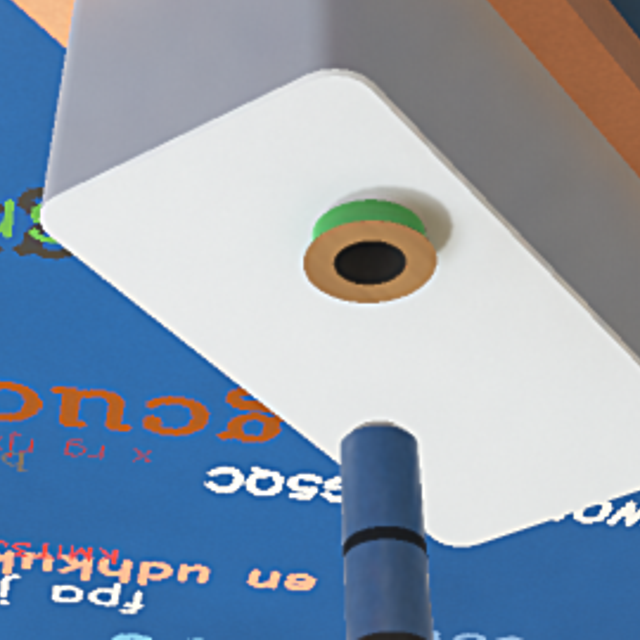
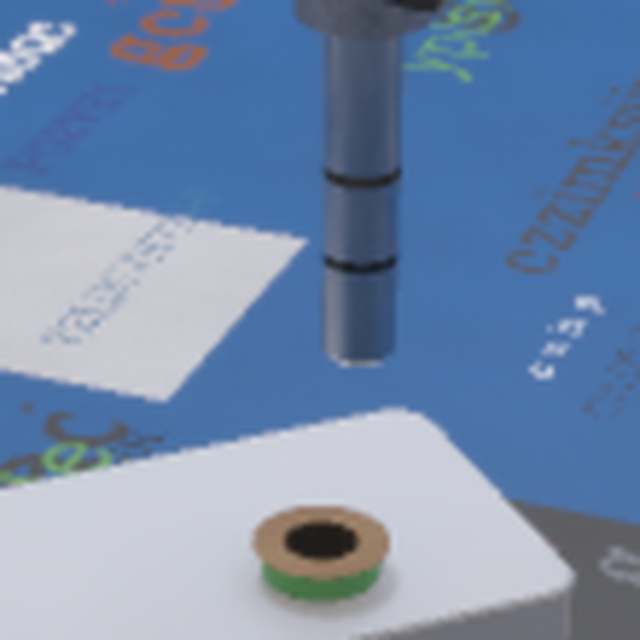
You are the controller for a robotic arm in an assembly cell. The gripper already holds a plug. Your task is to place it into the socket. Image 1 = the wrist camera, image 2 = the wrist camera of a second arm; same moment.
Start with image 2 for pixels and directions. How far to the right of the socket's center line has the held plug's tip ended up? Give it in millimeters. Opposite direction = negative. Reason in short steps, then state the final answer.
Leading end at [358, 355], socket at [321, 541]
Gap along the axis ≈ 18.6 mm
Pushed straight in, it lands at [354, 543]
Its miss has a component of 32.9 px to the right
Scale that way ≈ 11.24 px/mm
Offset = 32.9 / 11.24 = 2.9 mm
Answer: 2.9
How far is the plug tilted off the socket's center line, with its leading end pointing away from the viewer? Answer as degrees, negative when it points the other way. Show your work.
If it were straight, the plug would be seen about 62° from end-on
It's seen about 62° from end-on
Its rear end leans 62 - 62 = 0°
Answer: 0
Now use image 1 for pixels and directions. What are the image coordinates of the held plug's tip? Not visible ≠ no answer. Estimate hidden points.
[378, 435]
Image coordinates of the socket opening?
[370, 262]
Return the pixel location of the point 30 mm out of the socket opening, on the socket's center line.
[389, 598]
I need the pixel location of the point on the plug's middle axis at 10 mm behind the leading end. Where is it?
[385, 560]
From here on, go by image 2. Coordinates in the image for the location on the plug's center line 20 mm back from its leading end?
[362, 132]
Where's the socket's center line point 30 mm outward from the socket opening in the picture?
[325, 229]
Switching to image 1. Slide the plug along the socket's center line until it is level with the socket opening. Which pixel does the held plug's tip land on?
[367, 243]
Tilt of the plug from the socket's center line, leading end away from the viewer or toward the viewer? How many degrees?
0 deg
